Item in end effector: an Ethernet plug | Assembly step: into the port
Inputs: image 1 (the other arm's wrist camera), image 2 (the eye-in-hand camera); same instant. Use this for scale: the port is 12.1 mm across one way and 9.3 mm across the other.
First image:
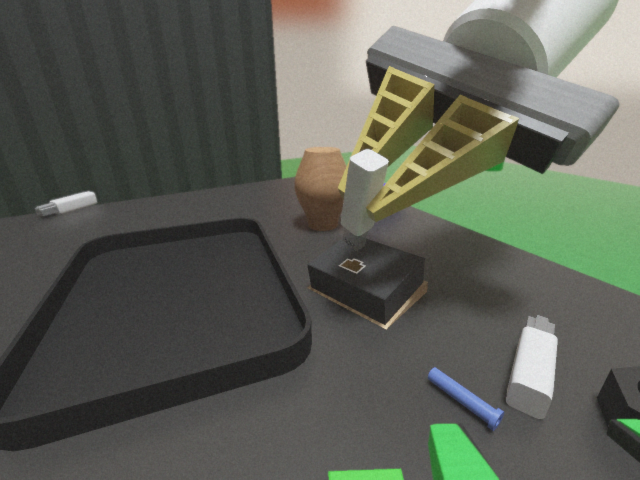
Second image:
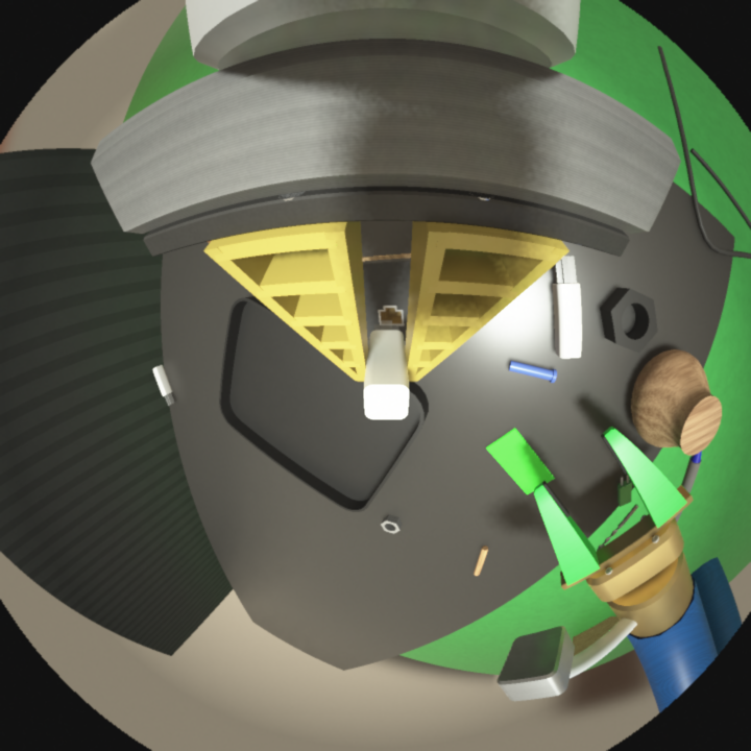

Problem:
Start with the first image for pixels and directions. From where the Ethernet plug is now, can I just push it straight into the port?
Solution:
Not yet. Tilt the Ethernet plug's tail end 10° to the left and 15° away from the viewer, pivoting on its tip. Roll it 6° anticlockwise, as seen from its tail end. Shift the Ethernet plug 1.9 mm to the left and 3.1 mm away from the viewer. Then slide it straight in.
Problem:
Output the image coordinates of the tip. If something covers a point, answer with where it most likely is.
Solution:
[353, 243]
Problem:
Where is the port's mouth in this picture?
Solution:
[352, 265]
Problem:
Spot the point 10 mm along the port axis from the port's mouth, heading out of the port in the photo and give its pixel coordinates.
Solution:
[350, 252]
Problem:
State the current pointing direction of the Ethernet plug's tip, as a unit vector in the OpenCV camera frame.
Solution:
[-0.05, 0.68, 0.74]
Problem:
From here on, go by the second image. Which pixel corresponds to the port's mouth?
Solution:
[391, 317]
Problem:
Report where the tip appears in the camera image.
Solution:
[386, 330]
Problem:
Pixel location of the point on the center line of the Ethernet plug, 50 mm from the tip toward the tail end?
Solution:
[386, 392]
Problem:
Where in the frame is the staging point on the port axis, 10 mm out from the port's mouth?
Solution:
[385, 323]
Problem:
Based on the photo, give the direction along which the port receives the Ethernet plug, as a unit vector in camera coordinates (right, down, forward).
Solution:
[0.33, -0.46, 0.82]
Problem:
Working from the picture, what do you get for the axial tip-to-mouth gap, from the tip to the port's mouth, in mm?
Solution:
18.3 mm
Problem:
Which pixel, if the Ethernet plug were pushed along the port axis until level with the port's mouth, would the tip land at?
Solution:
[397, 319]
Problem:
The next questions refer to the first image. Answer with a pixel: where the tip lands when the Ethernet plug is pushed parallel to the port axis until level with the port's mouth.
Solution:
[355, 268]
